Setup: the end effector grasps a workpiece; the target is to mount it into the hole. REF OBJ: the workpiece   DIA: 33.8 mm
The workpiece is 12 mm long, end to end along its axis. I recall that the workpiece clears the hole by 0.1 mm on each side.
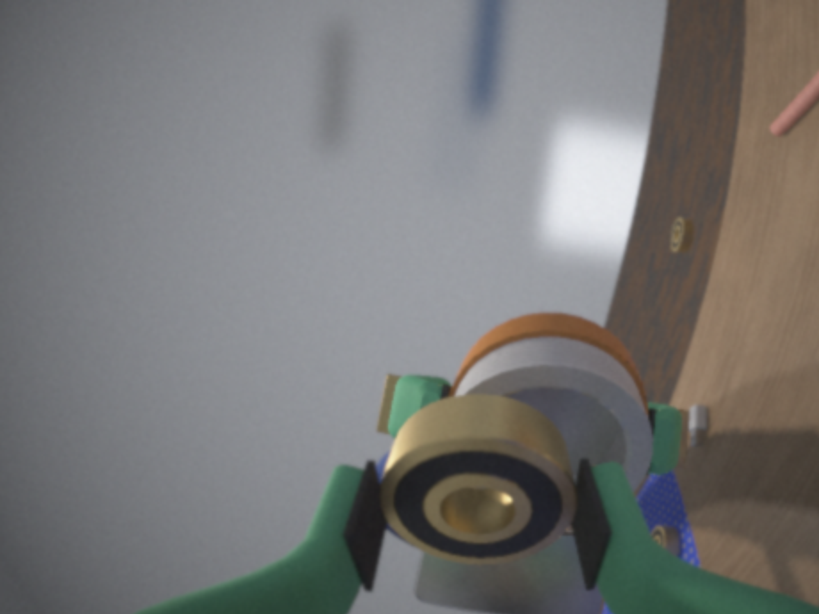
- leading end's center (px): (480, 466)
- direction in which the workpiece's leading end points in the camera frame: [0.03, -0.23, 0.97]
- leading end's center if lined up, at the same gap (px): (544, 481)
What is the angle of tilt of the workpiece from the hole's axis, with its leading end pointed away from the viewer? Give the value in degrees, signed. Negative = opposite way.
-1
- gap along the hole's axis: 6.8 mm
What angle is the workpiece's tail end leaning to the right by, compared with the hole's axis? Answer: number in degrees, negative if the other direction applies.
7
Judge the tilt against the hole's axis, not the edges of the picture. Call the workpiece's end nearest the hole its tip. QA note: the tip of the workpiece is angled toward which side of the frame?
Left
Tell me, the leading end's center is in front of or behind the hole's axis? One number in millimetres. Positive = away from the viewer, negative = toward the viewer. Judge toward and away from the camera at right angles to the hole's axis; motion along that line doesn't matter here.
-1.8
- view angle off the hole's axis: 40°
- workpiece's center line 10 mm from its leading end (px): (478, 502)
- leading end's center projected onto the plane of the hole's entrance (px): (485, 445)
